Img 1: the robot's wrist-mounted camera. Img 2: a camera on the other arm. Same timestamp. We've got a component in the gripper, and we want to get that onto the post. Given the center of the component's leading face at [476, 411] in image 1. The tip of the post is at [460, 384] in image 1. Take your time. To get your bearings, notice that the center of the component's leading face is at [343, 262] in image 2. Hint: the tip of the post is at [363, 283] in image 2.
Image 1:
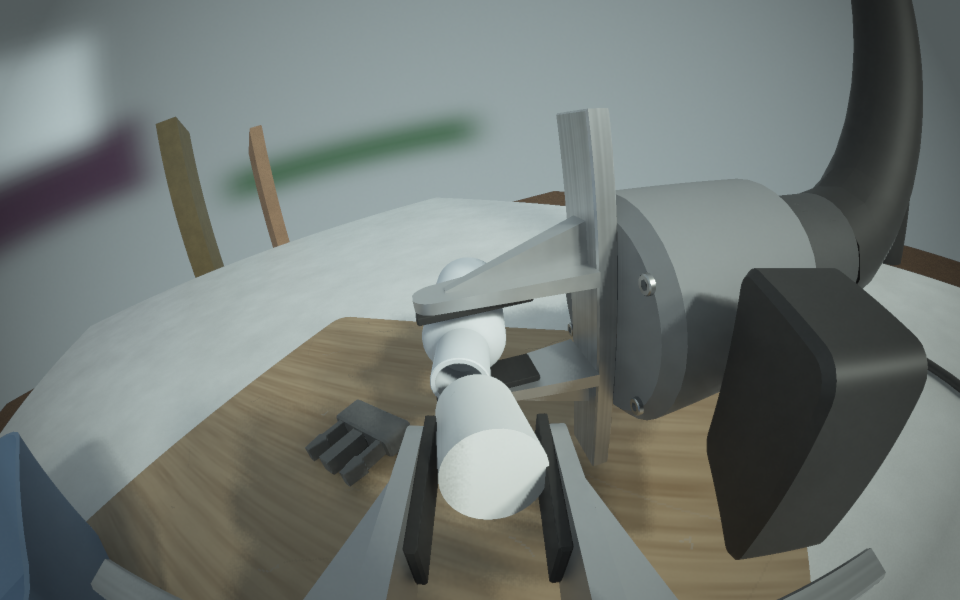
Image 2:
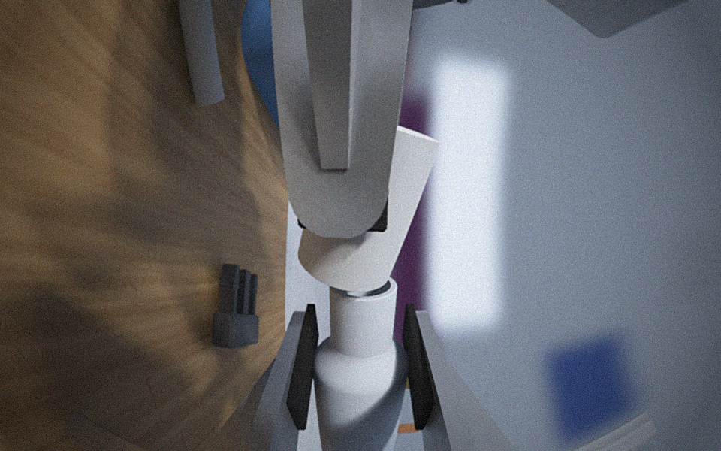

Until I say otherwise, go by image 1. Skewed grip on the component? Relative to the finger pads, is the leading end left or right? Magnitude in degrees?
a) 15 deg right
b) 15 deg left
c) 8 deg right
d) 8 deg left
d

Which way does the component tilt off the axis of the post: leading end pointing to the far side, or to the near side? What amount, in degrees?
Far side, 17 deg

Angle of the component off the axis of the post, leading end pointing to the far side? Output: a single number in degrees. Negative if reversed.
17

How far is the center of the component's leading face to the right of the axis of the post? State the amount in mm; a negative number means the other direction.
3.7

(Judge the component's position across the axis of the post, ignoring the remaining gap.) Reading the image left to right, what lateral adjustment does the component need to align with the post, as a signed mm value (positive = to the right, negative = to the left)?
-3.7 mm

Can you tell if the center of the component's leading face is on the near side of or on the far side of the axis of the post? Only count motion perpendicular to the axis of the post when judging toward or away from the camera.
Far side

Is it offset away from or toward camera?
Away

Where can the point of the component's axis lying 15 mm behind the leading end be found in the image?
[485, 445]

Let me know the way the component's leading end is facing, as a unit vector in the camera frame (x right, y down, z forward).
[-0.12, -0.13, 0.98]

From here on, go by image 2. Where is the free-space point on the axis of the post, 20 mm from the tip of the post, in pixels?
[366, 181]

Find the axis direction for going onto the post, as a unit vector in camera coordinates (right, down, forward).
[-0.02, 0.97, 0.25]

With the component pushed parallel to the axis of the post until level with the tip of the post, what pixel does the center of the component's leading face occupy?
[343, 289]

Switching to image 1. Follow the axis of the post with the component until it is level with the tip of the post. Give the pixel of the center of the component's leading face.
[476, 395]
